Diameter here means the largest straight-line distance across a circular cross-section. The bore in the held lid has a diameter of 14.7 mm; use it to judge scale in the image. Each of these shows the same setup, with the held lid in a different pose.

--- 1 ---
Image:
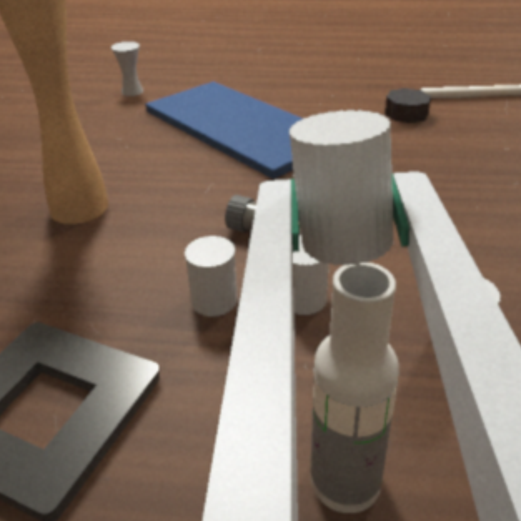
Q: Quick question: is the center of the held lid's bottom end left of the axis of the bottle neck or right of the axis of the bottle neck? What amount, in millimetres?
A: 4.4 mm left
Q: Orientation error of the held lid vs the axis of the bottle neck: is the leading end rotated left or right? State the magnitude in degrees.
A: 7 degrees right
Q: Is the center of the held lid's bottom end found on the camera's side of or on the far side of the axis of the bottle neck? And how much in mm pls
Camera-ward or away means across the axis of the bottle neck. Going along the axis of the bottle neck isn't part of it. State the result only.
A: 2.2 mm to the camera's side
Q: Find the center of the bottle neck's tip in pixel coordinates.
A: (364, 280)
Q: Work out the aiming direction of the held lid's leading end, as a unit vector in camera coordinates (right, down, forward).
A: [0.13, 0.90, 0.43]

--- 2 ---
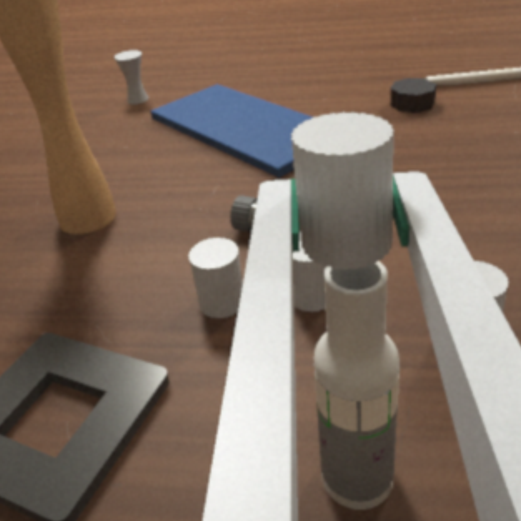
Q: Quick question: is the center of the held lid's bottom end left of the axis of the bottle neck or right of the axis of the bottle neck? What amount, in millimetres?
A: 1.9 mm left
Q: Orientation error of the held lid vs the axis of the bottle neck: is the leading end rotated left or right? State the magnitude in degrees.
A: 1 degree right
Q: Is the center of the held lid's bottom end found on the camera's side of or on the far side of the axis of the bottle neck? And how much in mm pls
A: 0.4 mm to the camera's side
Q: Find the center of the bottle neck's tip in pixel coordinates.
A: (355, 273)
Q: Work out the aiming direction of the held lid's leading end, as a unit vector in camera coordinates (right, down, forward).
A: [0.11, 0.86, 0.50]

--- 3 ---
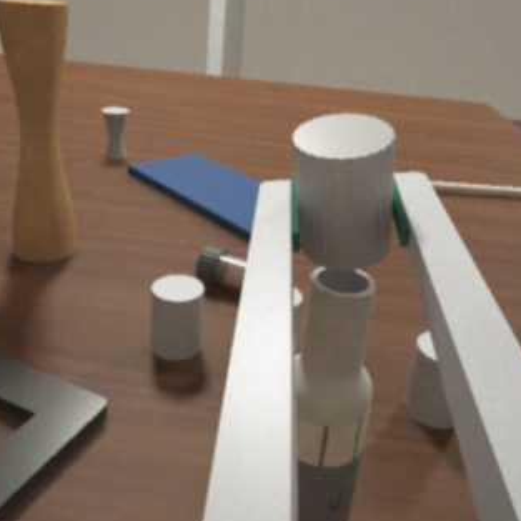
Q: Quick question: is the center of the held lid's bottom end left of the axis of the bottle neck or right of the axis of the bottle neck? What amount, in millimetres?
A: 0.8 mm left
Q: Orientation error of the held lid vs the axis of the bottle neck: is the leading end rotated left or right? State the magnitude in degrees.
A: 8 degrees right
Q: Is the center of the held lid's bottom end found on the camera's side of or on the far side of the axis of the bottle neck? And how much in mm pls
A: 3.1 mm to the far side
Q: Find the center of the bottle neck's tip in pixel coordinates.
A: (343, 280)
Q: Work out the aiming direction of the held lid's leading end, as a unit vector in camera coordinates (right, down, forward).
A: [0.10, 0.84, 0.53]

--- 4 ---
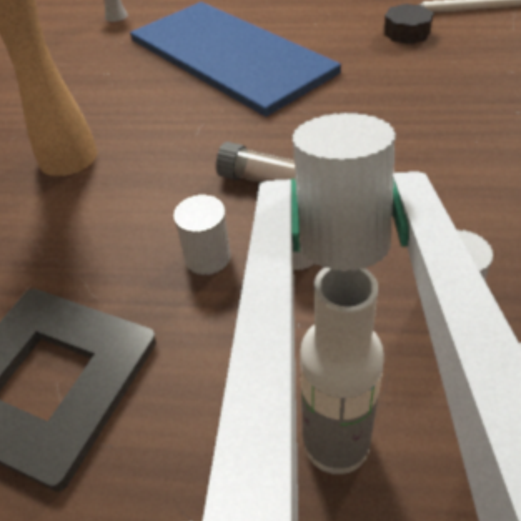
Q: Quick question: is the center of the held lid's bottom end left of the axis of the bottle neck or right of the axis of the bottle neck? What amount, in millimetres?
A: 0.8 mm left
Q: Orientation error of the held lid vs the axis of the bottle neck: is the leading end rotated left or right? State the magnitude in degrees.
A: 4 degrees right
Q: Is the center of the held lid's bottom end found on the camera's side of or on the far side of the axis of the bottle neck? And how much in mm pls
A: 4.4 mm to the far side
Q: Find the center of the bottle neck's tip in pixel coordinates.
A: (346, 285)
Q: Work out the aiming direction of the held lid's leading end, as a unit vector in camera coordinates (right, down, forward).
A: [0.10, 0.84, 0.53]

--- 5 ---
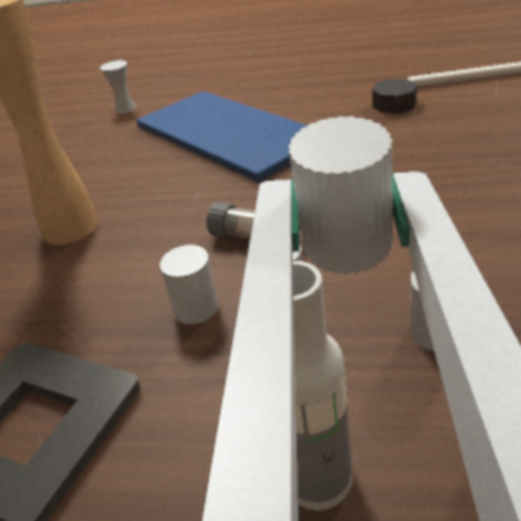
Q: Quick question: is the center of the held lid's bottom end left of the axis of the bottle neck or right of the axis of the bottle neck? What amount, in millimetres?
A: 13.1 mm right
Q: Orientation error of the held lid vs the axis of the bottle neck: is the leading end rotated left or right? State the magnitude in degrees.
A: 1 degree right
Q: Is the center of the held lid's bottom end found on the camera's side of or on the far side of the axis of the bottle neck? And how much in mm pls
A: 0.3 mm to the camera's side
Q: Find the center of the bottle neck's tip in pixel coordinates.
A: (291, 279)
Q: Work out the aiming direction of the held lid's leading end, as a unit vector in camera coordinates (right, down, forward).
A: [0.15, 0.78, 0.61]

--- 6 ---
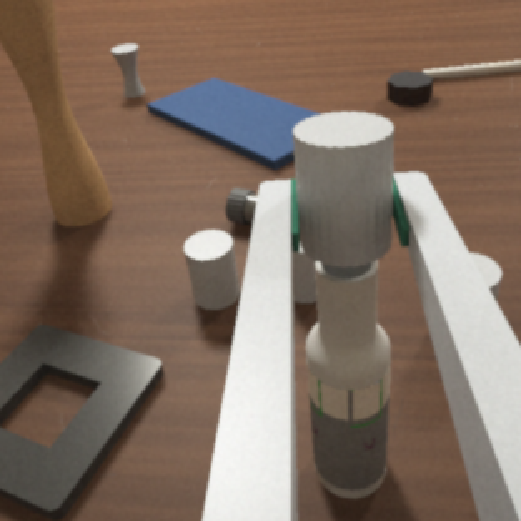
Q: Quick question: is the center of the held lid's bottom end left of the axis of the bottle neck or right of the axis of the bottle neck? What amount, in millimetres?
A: 0.1 mm left
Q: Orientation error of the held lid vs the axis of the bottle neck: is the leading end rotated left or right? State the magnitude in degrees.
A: 0 degrees
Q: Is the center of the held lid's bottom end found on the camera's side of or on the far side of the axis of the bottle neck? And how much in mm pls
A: 2.0 mm to the camera's side
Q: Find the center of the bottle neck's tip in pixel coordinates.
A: (346, 261)
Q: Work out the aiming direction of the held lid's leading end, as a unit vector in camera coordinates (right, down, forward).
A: [0.09, 0.89, 0.46]

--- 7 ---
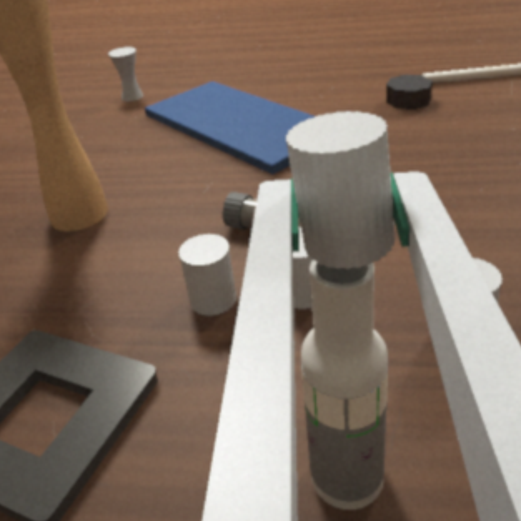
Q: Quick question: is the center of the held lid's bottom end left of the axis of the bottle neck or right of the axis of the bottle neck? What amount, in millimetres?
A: 1.6 mm right
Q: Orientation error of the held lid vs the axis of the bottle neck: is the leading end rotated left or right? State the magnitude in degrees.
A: 5 degrees right
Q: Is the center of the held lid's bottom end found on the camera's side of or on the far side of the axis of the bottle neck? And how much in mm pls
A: 1.6 mm to the far side
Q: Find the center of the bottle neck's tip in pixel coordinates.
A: (341, 266)
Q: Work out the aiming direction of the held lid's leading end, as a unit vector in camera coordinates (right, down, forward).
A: [0.17, 0.86, 0.47]

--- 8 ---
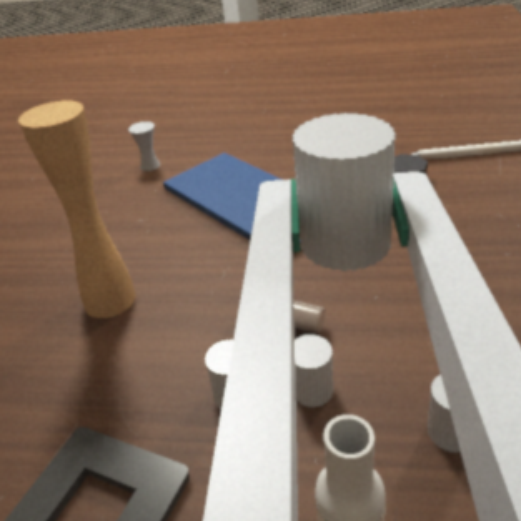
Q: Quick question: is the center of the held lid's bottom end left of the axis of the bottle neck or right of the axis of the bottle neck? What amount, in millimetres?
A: 0.0 mm
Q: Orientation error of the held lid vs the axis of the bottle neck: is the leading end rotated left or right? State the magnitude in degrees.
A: 0 degrees
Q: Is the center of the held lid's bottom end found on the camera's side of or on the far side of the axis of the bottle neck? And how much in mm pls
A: 0.0 mm
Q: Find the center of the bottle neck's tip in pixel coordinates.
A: (349, 435)
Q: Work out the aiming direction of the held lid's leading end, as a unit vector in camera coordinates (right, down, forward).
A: [0.10, 0.84, 0.53]
